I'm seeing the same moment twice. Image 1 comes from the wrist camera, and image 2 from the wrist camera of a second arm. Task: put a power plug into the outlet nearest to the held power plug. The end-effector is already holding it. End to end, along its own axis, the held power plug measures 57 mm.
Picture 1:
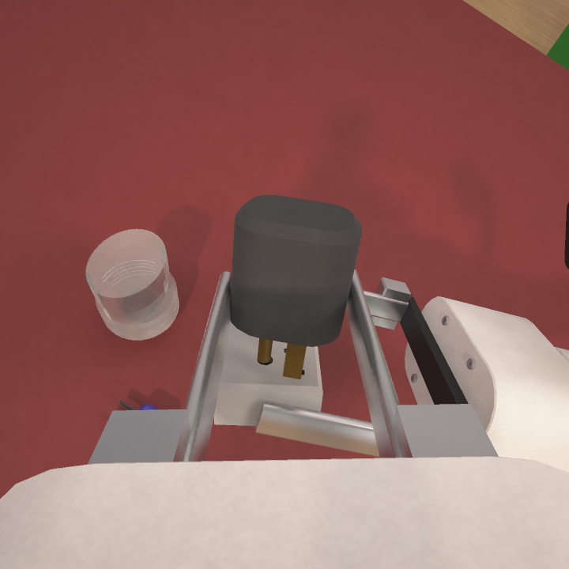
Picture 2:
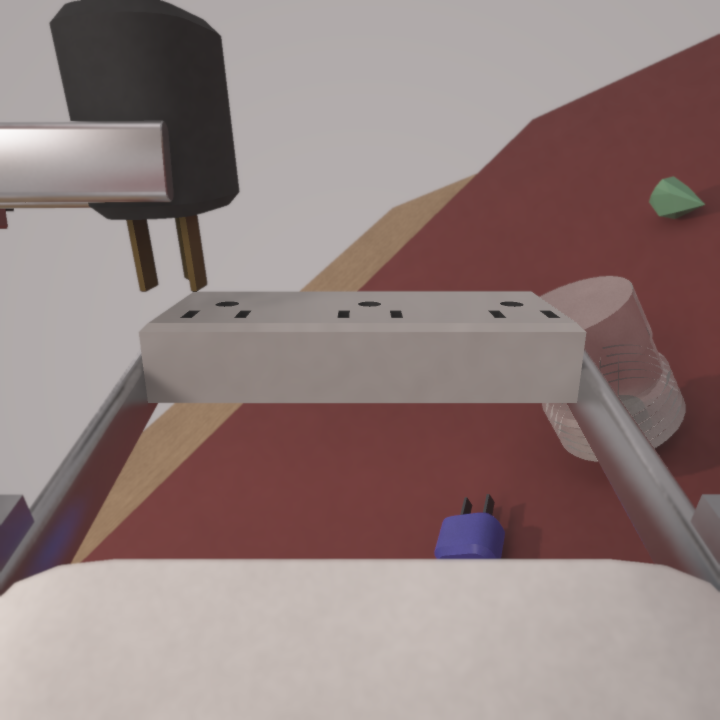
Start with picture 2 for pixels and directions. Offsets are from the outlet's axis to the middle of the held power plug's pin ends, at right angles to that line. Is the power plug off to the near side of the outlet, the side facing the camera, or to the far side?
far
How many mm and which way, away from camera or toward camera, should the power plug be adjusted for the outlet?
3 mm toward the camera.
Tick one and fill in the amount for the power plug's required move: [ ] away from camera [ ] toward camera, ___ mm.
Toward camera, 3 mm
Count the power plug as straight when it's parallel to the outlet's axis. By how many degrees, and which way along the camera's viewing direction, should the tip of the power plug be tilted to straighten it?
2° toward the camera
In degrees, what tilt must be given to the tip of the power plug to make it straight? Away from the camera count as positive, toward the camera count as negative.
-2°
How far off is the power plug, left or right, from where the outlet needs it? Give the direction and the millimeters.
8 mm left
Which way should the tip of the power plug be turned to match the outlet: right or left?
Left
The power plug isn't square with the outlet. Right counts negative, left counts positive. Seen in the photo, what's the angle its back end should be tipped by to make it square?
-3°
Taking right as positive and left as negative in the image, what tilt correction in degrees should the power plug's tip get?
-3°
